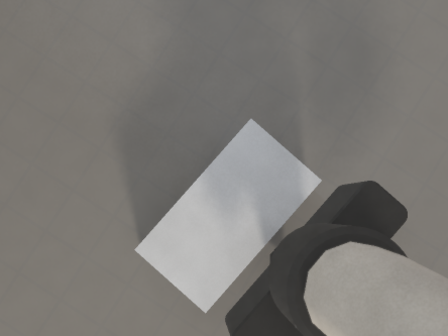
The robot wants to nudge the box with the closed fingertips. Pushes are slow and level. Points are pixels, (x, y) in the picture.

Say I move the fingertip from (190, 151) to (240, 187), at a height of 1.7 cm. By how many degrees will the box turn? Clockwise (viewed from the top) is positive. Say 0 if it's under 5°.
22
